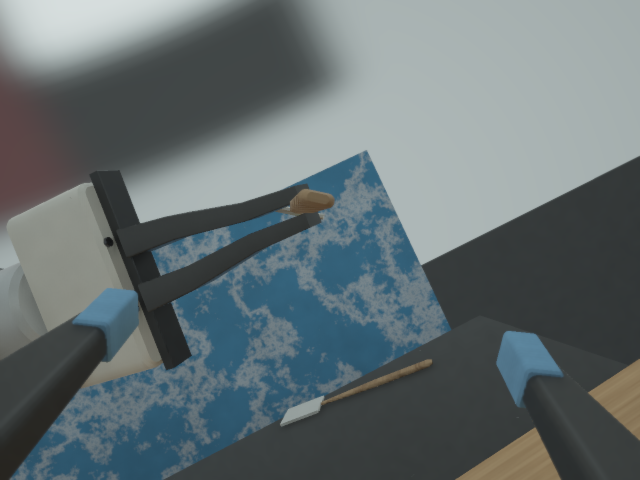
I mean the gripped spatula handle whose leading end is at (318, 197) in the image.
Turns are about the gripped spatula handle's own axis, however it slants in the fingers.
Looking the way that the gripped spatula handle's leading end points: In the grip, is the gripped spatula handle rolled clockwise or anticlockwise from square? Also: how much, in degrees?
anticlockwise, 32 degrees
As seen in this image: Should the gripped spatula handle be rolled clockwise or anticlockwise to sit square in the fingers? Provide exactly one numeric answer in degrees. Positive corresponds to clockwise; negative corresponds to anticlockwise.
-32
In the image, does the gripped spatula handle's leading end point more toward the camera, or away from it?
toward
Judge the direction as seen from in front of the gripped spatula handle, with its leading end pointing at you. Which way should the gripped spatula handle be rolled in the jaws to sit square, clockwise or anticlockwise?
anticlockwise
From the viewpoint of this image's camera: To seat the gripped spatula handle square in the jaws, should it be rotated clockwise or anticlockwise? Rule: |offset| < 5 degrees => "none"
anticlockwise
